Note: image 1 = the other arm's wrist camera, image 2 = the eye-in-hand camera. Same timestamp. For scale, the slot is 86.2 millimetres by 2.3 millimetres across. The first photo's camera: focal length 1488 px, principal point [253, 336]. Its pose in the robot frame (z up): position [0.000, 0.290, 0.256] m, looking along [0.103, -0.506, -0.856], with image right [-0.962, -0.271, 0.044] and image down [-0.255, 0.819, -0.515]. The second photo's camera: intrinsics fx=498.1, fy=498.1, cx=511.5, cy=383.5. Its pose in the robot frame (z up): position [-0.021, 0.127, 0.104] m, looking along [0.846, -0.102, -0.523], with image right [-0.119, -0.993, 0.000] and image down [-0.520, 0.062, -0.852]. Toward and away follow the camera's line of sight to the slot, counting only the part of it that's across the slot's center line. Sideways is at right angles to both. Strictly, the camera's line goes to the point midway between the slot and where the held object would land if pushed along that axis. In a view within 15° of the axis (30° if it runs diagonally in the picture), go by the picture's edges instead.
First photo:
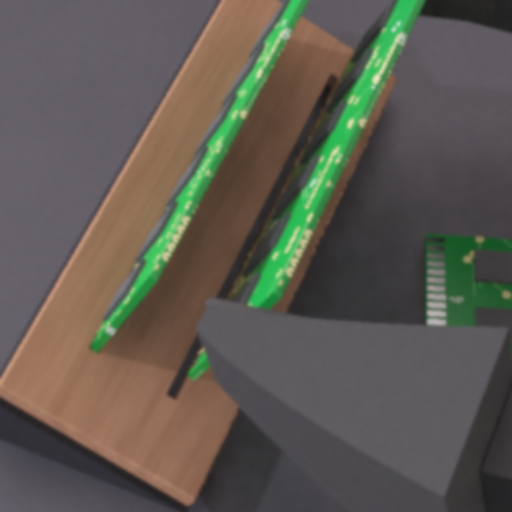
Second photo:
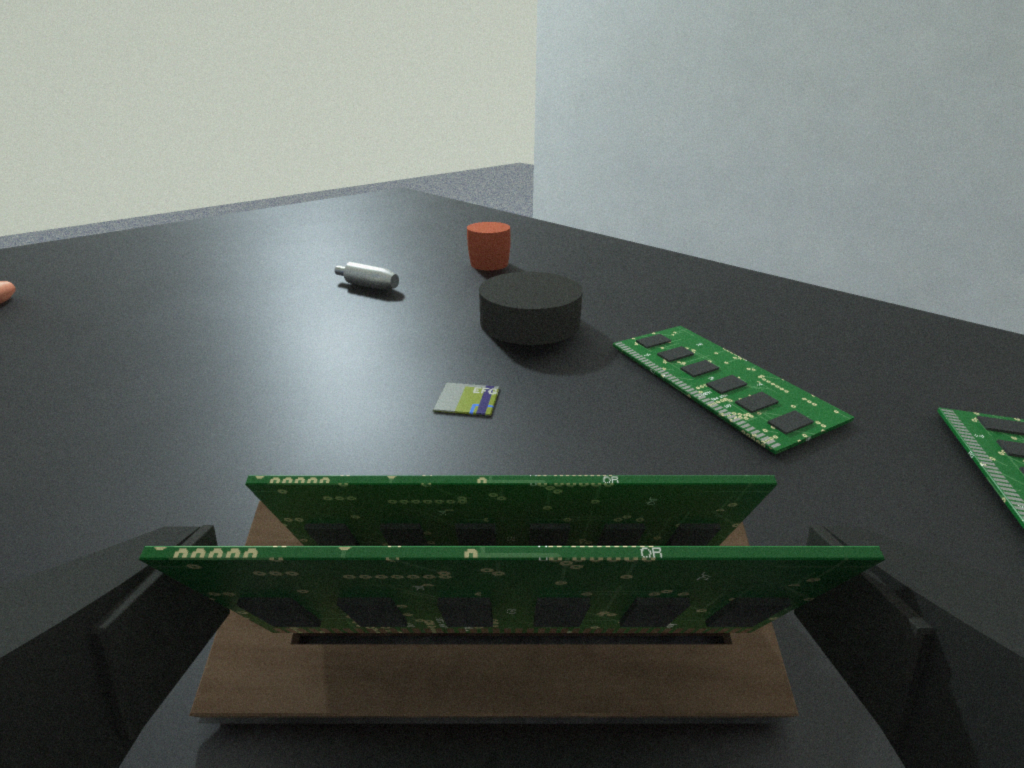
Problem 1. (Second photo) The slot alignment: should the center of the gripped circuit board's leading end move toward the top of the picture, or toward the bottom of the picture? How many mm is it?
0.2 mm up
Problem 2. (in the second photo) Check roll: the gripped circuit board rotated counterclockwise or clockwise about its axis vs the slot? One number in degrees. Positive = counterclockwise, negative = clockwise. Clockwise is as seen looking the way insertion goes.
0
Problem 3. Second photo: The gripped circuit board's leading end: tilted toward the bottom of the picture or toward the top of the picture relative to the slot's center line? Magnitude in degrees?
0°
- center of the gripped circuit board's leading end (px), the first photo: [279, 204]
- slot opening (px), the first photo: [259, 225]
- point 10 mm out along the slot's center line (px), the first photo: [278, 204]
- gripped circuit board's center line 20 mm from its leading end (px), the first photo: [321, 157]
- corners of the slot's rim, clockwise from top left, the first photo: [328, 77], [337, 83], [179, 394], [169, 388]
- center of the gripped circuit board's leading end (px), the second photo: [511, 628]
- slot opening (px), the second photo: [511, 638]
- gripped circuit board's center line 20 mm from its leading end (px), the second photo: [511, 599]
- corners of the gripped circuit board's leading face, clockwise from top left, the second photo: [287, 623], [736, 623], [739, 633], [284, 633]
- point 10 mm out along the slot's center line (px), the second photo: [511, 627]
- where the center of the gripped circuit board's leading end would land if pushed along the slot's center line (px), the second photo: [511, 639]
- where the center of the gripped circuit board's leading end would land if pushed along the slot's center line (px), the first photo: [259, 225]
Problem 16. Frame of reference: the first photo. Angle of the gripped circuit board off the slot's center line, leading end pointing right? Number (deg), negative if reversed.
0
